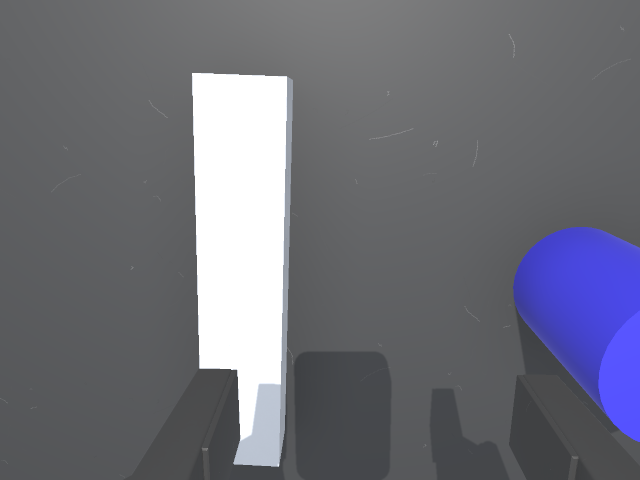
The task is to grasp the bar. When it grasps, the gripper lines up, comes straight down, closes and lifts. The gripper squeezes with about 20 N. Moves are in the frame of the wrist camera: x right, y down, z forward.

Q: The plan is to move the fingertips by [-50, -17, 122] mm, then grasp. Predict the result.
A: It's held firmly, and lifts cleanly.
